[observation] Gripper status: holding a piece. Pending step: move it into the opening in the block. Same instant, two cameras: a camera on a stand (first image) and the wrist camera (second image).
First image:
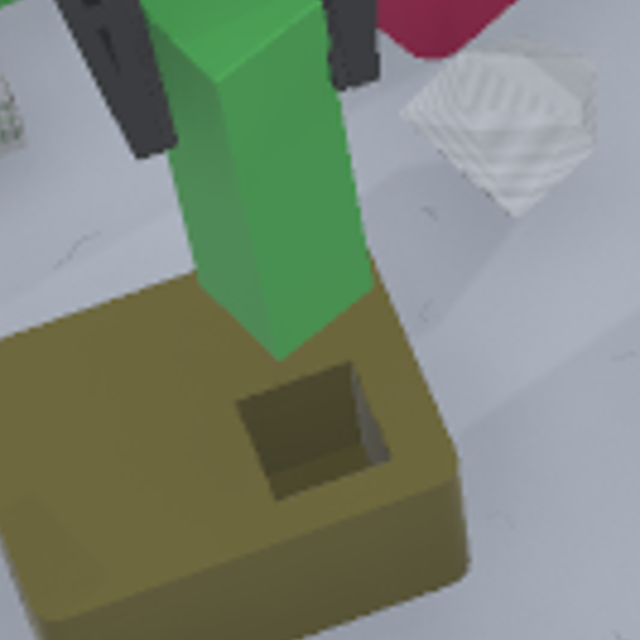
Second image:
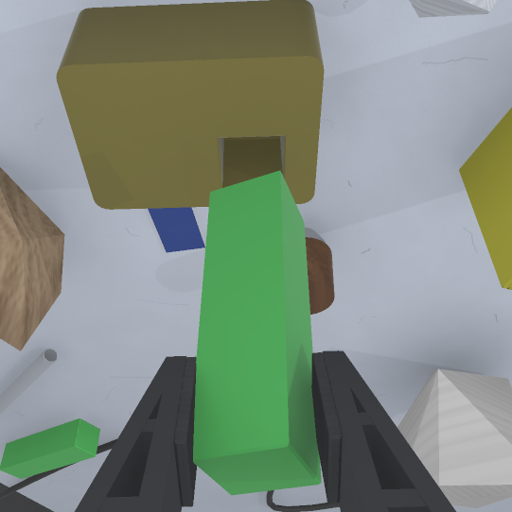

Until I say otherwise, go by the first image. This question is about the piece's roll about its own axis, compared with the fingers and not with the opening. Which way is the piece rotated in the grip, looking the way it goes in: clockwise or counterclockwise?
counterclockwise
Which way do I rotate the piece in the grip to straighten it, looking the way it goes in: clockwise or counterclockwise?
clockwise
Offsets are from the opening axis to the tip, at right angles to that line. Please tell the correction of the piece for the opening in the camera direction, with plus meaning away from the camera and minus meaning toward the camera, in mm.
-8 mm
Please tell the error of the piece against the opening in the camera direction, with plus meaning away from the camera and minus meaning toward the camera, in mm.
+8 mm
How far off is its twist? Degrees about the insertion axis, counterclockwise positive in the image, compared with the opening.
+20.4
